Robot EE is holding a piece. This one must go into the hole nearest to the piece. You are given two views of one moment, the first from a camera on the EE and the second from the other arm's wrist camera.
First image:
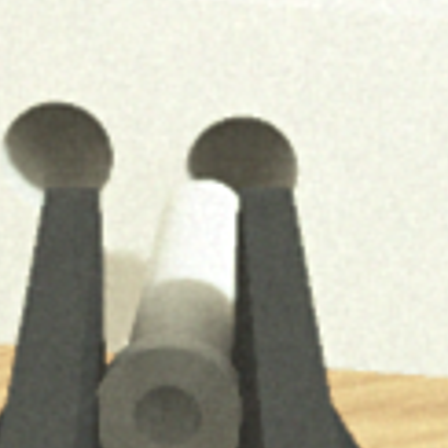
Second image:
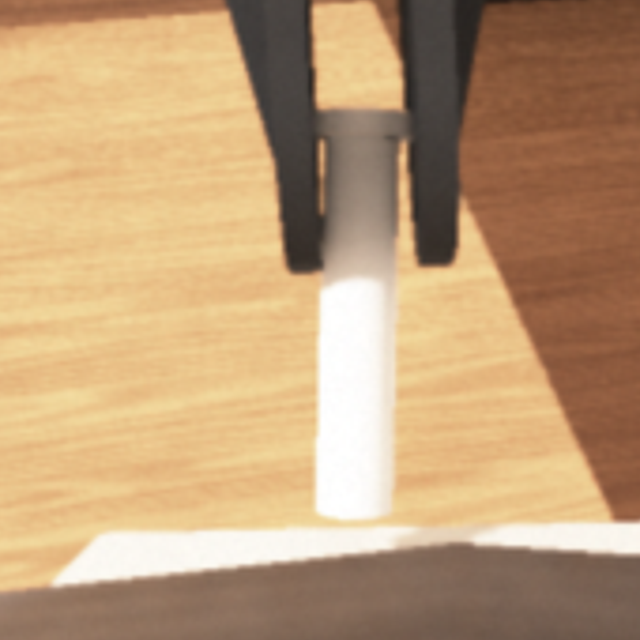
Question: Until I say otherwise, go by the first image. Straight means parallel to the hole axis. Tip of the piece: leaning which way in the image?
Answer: Right

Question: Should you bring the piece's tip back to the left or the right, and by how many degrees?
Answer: The left, 4°

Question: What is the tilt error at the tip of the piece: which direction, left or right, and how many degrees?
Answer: Right, 4°

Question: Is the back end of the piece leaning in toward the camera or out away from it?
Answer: away

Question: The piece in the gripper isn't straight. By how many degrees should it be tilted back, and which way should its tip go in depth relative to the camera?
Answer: 3°, tip away from the camera

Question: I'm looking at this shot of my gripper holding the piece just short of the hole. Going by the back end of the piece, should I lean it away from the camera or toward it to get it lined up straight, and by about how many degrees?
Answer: Toward the camera, 3°

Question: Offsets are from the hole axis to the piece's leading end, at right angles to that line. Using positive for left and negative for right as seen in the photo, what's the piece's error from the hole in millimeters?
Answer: +3 mm

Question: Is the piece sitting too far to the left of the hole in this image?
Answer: Yes

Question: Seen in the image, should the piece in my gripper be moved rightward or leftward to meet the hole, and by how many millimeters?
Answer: Rightward, 3 mm

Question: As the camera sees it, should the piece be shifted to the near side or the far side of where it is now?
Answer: the near side

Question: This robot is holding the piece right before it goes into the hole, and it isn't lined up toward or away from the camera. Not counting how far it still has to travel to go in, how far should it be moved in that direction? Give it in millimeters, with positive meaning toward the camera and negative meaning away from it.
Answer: +2 mm

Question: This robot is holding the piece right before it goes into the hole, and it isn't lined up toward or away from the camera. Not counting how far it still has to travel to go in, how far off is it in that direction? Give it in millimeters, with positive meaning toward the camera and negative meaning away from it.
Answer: -2 mm
